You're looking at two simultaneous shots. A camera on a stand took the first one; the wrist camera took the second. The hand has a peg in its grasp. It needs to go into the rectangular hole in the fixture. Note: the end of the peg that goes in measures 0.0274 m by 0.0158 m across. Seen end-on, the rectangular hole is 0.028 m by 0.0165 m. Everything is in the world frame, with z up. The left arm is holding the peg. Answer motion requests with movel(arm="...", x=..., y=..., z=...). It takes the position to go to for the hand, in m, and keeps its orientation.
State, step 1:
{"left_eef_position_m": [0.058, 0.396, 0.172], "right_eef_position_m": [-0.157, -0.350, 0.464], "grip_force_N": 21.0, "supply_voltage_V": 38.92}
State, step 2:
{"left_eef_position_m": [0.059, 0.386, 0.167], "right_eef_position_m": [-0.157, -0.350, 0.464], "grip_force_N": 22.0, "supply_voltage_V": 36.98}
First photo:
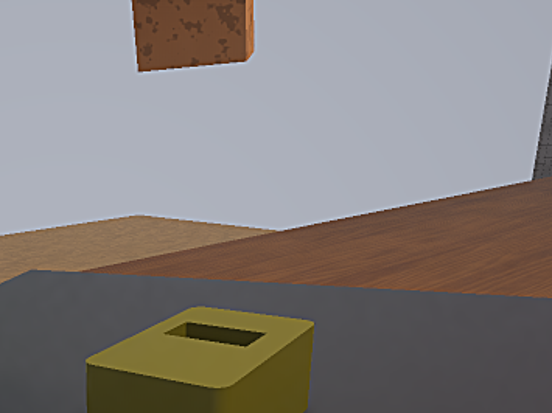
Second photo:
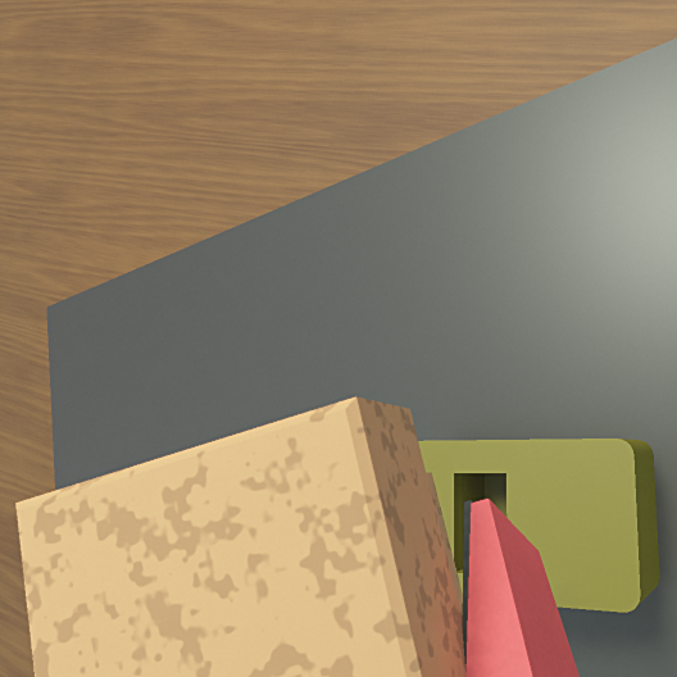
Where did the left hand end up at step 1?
[0.058, 0.396, 0.172]
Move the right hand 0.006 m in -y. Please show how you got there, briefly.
Now at [-0.157, -0.350, 0.464]
Move by [0.000, -0.006, 0.000]
x: -0.157 + 0.000 = -0.157
y: -0.350 - 0.006 = -0.356
z: 0.464 + 0.000 = 0.464
Final answer: movel(arm="right", x=-0.157, y=-0.356, z=0.464)
